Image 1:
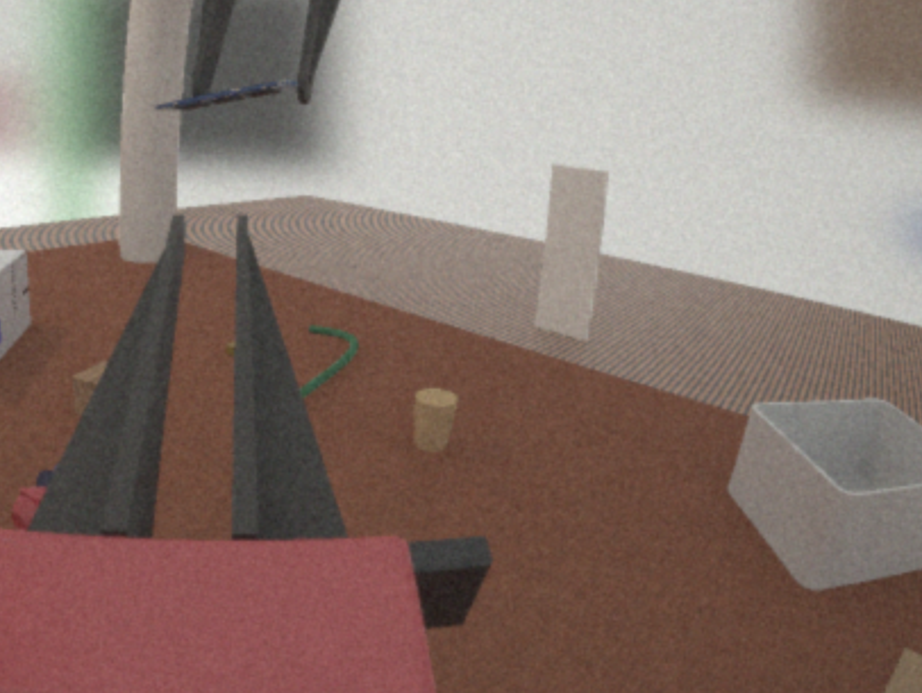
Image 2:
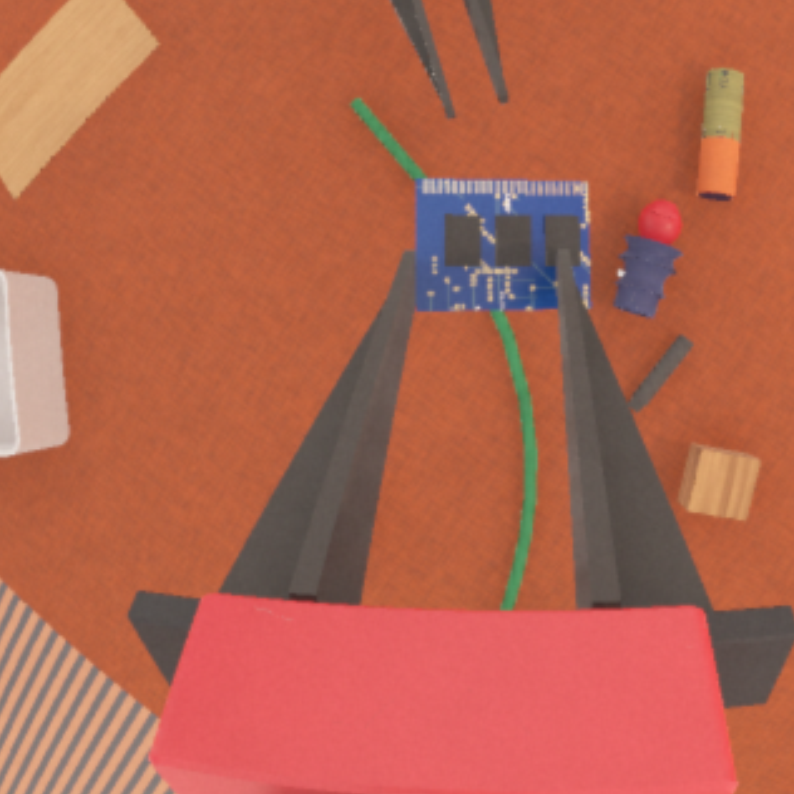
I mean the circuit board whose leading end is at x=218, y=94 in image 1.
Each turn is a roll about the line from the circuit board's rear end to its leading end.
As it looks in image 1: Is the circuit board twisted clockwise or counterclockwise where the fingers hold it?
counterclockwise
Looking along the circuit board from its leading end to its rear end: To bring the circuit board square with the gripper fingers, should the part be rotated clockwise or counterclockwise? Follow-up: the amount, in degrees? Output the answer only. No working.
clockwise, 12°
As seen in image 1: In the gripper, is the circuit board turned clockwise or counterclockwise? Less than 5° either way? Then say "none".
counterclockwise
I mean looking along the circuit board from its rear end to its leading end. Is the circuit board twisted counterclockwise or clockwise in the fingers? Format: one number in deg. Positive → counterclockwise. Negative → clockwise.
-12
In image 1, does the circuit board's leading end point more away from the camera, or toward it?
toward
